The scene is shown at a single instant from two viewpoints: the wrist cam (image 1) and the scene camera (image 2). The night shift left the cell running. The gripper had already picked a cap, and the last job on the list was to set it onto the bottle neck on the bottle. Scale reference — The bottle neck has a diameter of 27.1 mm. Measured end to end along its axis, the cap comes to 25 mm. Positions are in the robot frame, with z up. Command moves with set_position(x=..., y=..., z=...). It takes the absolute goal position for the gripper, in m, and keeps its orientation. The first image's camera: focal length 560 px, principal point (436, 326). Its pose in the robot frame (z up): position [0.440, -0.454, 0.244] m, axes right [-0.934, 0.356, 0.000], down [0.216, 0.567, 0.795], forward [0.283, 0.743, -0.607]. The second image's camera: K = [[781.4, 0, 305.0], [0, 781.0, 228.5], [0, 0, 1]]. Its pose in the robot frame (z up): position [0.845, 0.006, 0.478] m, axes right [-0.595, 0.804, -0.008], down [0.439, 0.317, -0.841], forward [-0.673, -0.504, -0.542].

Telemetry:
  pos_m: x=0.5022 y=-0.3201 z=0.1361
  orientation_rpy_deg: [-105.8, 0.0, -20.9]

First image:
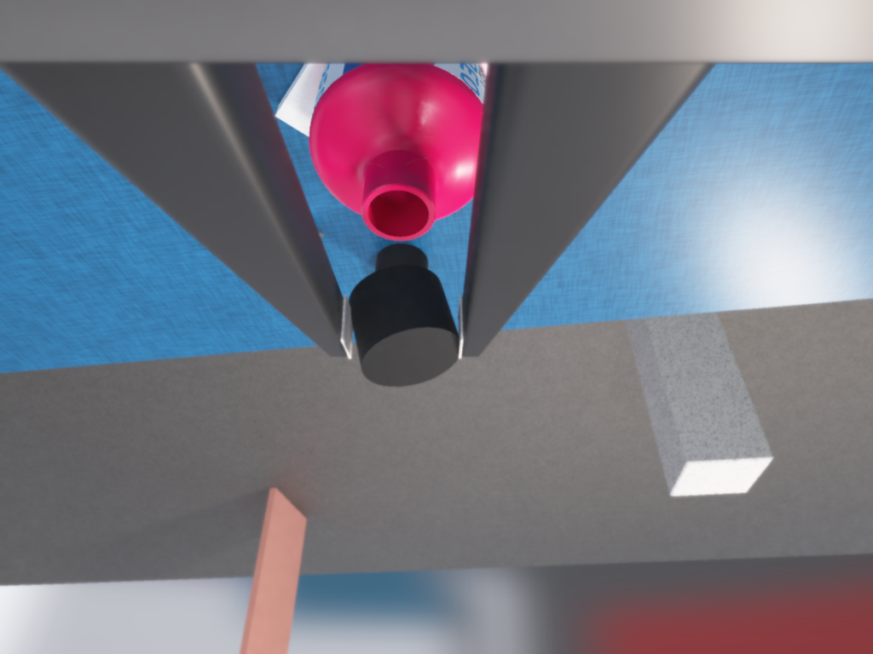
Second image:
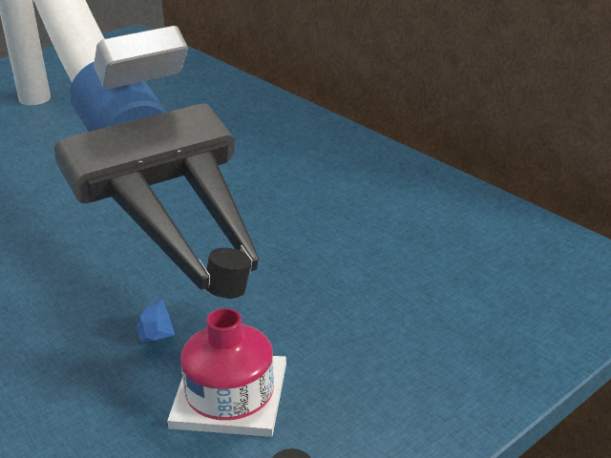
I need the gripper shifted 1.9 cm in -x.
set_position(x=0.4832, y=-0.3201, z=0.1361)

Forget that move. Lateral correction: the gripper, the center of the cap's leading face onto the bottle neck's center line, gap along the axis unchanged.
set_position(x=0.5003, y=-0.3256, z=0.1361)
